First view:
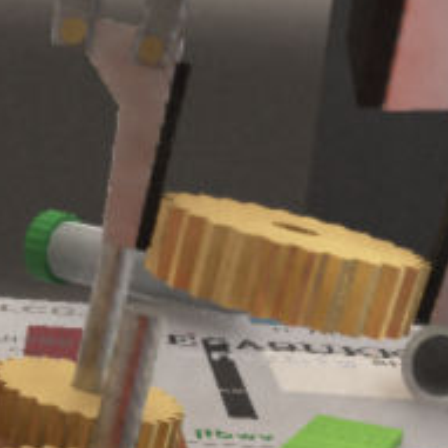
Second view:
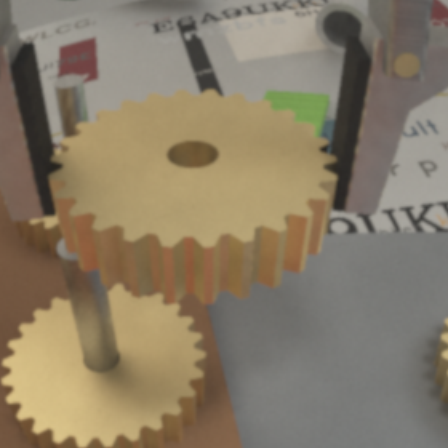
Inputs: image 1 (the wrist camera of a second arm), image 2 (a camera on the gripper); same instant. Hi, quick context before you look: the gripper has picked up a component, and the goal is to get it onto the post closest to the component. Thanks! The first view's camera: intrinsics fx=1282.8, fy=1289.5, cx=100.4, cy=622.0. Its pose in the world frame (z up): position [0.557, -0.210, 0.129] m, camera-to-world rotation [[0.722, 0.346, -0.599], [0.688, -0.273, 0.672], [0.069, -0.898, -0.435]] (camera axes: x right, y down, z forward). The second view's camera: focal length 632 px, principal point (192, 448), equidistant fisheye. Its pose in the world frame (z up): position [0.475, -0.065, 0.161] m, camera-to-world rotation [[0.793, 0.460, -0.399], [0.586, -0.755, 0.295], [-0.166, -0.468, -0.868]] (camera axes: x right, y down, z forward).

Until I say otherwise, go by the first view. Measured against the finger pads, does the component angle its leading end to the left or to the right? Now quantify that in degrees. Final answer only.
0°
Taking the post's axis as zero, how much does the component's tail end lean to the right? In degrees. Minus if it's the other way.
0
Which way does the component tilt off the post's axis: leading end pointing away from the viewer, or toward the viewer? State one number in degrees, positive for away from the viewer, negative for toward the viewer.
0
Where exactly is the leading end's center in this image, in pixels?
(276, 297)
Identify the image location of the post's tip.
(145, 310)
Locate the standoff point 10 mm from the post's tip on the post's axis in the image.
(156, 262)
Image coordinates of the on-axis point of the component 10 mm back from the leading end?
(290, 248)
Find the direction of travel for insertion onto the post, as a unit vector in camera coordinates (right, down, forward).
[-0.22, 0.88, 0.42]
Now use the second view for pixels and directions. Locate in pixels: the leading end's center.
(193, 208)
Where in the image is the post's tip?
(78, 245)
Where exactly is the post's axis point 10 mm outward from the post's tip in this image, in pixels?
(71, 210)
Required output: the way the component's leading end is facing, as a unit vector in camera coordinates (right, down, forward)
[0.02, 0.50, 0.87]
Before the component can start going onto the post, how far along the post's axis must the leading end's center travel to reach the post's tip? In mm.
9 mm
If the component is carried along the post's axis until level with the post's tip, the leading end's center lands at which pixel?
(194, 240)
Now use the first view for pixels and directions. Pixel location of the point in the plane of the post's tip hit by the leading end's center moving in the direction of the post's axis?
(264, 340)
